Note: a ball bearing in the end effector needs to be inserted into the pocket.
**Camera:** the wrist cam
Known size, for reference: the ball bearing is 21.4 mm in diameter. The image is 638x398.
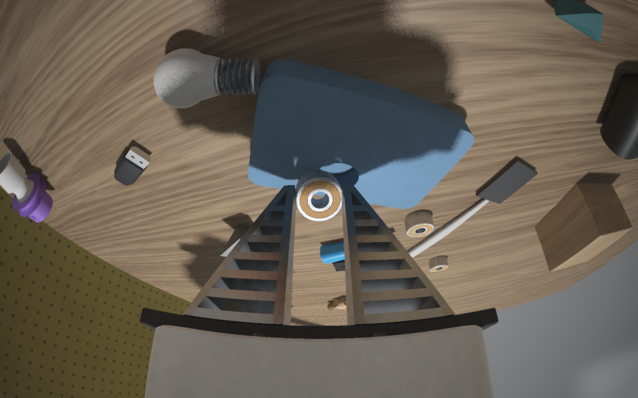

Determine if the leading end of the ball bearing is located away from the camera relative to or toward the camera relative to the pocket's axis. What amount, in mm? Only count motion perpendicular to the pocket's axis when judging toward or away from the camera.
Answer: 0.5 mm away
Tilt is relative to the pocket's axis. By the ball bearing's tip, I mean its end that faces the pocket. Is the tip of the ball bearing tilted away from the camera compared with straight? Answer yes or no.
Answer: yes
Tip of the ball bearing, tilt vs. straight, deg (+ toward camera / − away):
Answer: -31°
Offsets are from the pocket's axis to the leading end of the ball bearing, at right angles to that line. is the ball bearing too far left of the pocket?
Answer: yes
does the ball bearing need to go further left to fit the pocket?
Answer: no
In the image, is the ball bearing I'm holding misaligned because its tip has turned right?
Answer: No
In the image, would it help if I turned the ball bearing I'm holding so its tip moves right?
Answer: Yes
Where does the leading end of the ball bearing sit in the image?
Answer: (317, 191)
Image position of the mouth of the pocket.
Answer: (336, 178)
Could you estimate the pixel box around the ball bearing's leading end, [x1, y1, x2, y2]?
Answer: [295, 170, 339, 211]
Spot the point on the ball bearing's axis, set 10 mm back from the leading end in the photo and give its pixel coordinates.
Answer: (320, 200)
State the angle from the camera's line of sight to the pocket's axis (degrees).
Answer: 51
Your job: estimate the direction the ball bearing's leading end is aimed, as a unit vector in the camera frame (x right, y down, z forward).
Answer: [-0.11, -0.41, 0.91]
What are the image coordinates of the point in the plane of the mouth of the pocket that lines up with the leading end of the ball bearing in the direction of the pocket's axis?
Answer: (317, 179)
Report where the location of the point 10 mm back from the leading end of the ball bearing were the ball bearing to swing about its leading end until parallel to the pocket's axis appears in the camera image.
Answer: (317, 209)
